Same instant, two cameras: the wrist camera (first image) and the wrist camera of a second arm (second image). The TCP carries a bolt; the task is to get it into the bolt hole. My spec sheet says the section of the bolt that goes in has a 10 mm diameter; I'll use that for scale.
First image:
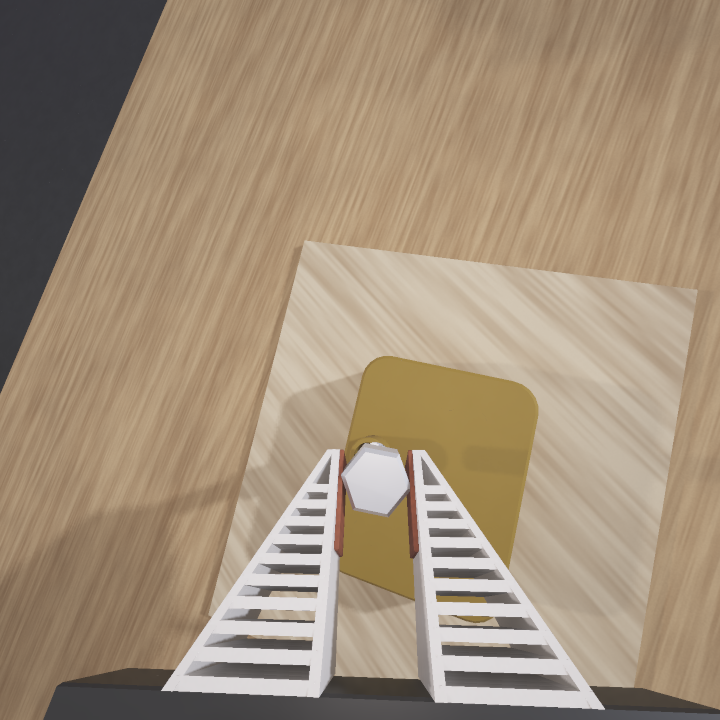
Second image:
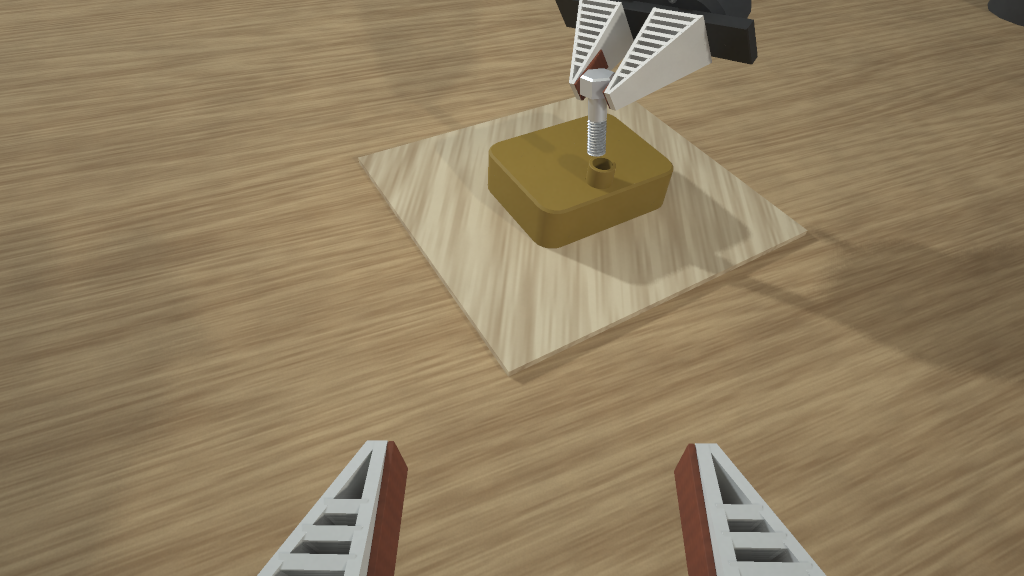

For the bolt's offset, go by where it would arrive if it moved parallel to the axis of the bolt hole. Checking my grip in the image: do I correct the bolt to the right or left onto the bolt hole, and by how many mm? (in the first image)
Left, 4 mm
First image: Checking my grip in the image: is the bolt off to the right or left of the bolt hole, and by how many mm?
Right, 4 mm
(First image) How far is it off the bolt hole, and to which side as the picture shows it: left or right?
4 mm to the right
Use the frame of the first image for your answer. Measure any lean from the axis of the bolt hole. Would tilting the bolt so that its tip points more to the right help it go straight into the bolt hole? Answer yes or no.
yes
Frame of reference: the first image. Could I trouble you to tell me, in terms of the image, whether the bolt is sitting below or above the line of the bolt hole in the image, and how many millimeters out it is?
Above, 1 mm
